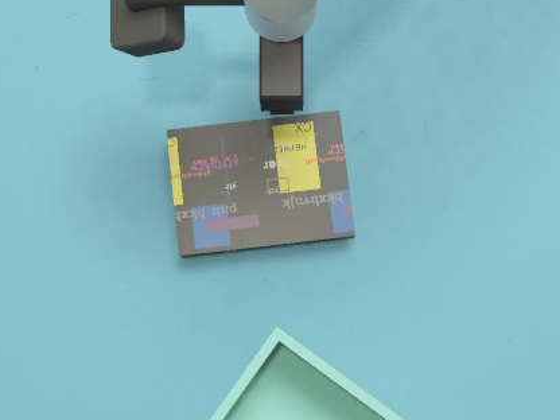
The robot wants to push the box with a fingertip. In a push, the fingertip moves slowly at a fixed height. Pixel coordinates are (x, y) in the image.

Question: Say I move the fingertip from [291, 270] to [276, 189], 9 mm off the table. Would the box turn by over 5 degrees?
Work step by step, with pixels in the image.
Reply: In the image, it goes mostly up.
The center of mass is at [260, 184].
The push's line passes right of the center of mass.
Pushing up, right of the center of mass, turns it counterclockwise.
Answer: Yes.
